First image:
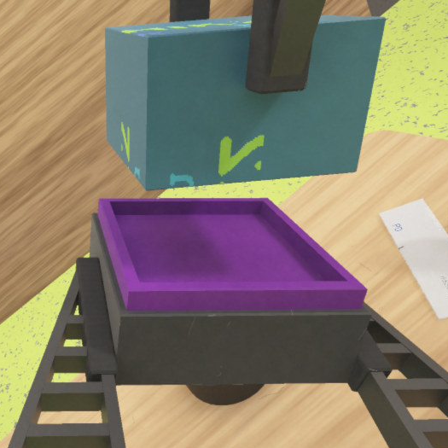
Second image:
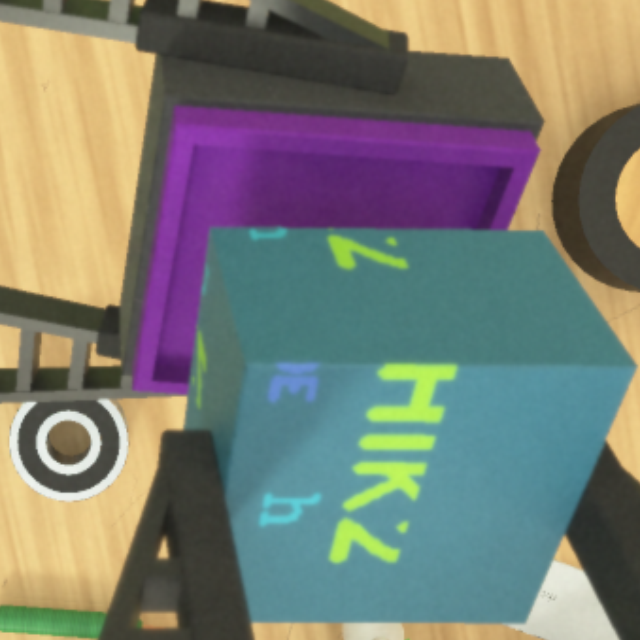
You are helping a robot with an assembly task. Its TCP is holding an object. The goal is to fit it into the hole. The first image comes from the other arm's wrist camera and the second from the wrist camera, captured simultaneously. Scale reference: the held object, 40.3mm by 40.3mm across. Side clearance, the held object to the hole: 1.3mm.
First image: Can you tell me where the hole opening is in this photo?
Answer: (210, 235)

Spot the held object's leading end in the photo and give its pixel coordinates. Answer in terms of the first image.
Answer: (212, 154)

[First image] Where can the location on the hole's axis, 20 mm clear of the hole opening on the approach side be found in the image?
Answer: (225, 155)

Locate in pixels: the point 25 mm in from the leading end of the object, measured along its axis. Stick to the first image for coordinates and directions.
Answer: (220, 34)

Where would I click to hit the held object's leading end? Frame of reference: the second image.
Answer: (345, 360)

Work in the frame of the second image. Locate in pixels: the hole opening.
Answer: (317, 283)

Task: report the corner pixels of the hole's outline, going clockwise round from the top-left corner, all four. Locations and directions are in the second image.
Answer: (193, 144), (514, 167), (421, 400), (151, 381)

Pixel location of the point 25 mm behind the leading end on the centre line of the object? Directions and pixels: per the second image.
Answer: (395, 494)

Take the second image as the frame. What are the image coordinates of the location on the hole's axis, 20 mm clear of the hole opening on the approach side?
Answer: (339, 376)

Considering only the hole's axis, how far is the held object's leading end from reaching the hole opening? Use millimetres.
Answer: 20.1 mm

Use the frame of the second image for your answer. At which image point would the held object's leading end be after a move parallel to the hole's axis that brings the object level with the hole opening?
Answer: (322, 267)

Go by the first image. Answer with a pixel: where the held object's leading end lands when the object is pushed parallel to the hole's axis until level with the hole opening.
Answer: (199, 235)

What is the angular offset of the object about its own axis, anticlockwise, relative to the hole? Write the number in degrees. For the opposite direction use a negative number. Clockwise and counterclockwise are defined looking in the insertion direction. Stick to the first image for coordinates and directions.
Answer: +2.4

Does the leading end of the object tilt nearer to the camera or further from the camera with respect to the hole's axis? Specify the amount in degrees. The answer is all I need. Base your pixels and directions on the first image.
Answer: Nearer, 1.0°

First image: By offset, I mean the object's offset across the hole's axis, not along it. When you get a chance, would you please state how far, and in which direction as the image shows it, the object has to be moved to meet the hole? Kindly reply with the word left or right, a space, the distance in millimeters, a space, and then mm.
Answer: right 2.7 mm

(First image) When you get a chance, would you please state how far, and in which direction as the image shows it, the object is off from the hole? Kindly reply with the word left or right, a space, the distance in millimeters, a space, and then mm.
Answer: left 2.7 mm

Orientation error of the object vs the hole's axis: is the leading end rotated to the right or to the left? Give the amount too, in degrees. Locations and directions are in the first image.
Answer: Right, 4.9°

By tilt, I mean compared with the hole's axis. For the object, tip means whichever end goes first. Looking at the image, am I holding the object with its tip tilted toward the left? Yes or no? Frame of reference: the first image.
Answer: No

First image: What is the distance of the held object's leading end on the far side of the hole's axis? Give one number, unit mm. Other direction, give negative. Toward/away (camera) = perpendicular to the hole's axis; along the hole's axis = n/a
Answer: -1.0

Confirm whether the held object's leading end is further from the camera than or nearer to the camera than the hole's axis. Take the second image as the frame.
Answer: Nearer

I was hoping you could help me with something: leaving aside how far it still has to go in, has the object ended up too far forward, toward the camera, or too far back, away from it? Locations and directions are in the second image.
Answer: forward
